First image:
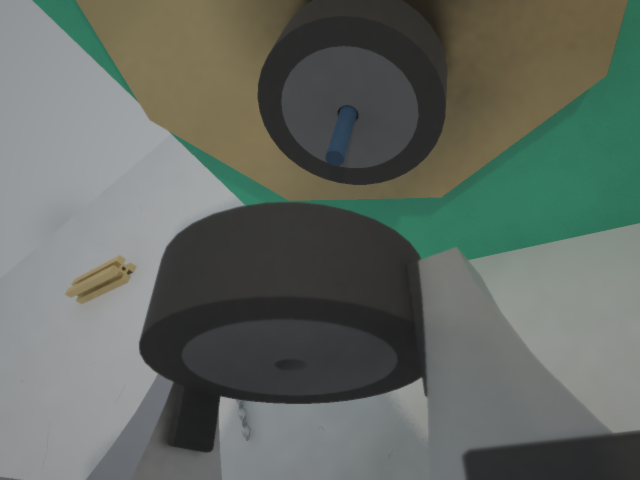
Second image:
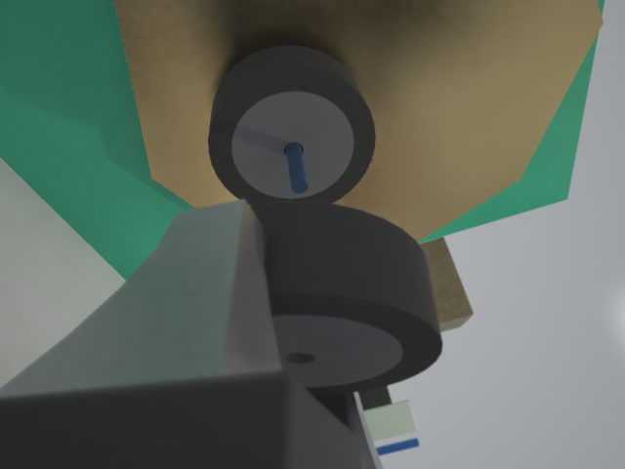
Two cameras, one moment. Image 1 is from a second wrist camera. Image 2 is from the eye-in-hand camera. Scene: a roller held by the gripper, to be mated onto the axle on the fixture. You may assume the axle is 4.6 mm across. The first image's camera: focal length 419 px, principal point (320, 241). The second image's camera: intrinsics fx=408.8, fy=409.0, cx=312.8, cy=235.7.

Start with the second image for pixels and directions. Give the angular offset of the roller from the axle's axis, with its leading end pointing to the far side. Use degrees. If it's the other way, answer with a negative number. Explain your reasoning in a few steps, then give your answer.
If it were straight, the roller would be seen about 50° from end-on
It's seen about 60° from end-on
Its rear end leans 60 - 50 = 10° to the far side, so its leading end points to the near side
Answer: -10
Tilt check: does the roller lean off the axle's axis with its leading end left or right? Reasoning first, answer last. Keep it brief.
Leading end at (301, 278)
10 mm back along its center line: (300, 325)
If it were straight, that would be at (306, 320)
The difference has a component of 7.4 px left
At about 5.39 px/mm, that's 7.4 / 5.39 = 1.4 mm
Its rear end leans asin(1.4 / 10) = 8° that way, so its leading end points right
Answer: Right
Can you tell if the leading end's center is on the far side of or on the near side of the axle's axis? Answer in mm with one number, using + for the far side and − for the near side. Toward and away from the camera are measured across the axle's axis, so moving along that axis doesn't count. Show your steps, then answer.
The second image: leading end at (301, 278), axle at (299, 186)
The first image: leading end at (294, 283), axle at (334, 158)
Let g be the gap along the axis, d the offset away from the second image's camera, and s the offset to the right in the second image
s ≈ -2.8 mm
In the second image it looks 18.2 mm out along the axis: 0.6 g + 0.8 d + 0.02 s = 18.2
In the first image it looks 25.1 mm out along the axis: 0.65 g - 0.44 d - 0.61 s = 25.1
Solving: g = 34.1 mm, d = -2.8 mm
Answer: -2.8
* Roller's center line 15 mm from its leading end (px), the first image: (291, 357)
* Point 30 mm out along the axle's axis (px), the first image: (304, 257)
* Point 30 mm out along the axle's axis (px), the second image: (313, 271)
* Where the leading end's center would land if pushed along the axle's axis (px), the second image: (288, 180)
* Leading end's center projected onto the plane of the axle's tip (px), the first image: (329, 169)
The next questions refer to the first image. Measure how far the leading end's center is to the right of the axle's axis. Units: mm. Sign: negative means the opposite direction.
-0.5
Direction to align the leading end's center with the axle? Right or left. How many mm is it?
Right, 0.5 mm
